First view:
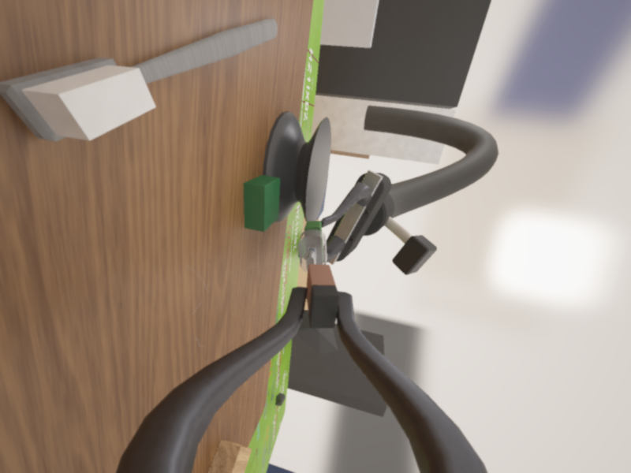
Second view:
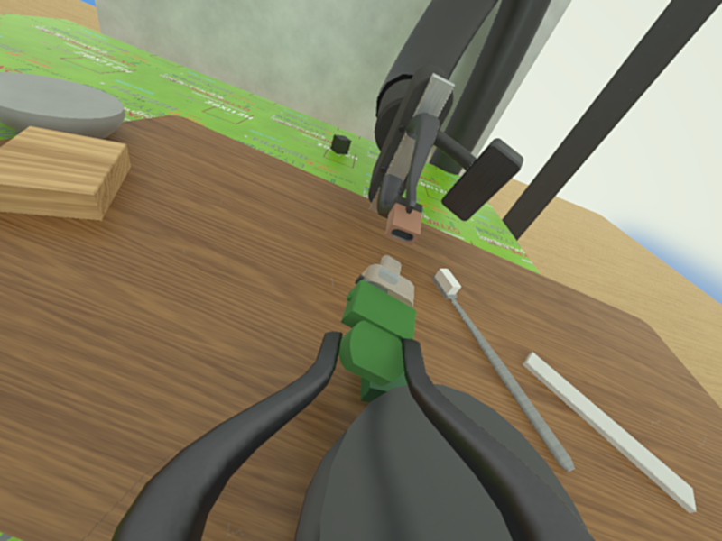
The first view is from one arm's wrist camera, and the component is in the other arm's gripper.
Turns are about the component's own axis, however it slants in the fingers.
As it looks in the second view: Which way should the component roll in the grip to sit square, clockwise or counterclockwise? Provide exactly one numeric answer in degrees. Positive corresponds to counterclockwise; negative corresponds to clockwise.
28.0
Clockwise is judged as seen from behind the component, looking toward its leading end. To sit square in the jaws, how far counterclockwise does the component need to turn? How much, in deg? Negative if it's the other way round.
28.0
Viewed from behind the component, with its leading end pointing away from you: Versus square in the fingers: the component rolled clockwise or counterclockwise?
Clockwise
